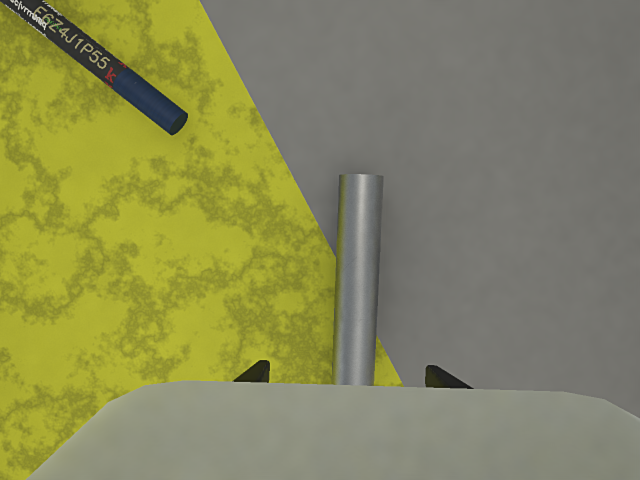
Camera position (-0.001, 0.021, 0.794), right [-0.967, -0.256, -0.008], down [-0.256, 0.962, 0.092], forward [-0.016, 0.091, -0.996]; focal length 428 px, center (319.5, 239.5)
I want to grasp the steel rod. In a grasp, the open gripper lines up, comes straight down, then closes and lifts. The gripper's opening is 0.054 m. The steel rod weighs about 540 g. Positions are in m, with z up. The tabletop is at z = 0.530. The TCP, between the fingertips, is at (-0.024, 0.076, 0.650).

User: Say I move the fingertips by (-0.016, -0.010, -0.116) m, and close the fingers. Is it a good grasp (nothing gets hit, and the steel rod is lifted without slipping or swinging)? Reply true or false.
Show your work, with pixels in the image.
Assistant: Open fingertips: (323, 287) and (410, 289)
Their height above the table: 0.003 m
Way in: clear.
The fingers overlap it by 0.022 m from their tips.
Width at the pads: 0.025 m
Once gripped, the pads press on it head-on.
Weight: about 540 g
Center of mass: (356, 289), 0.001 m horizontally from the middle of where it's gripped
The pads can hold that.
Answer: true

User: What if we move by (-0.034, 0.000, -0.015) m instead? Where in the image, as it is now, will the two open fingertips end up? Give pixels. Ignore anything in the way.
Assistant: (360, 377) and (501, 381)

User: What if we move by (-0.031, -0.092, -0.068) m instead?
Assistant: (394, 153) and (505, 156)
